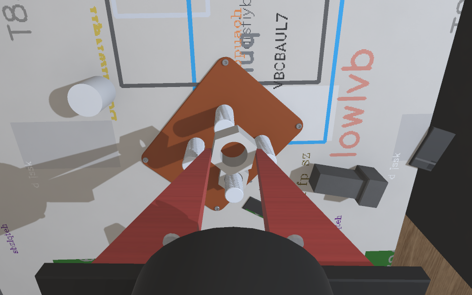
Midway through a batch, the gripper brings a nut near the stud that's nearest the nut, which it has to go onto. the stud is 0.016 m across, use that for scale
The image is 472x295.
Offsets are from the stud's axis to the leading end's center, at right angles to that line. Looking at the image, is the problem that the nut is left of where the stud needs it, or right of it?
It's right of it.
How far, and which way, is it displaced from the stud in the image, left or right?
6 mm right
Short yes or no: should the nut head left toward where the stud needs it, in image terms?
Yes
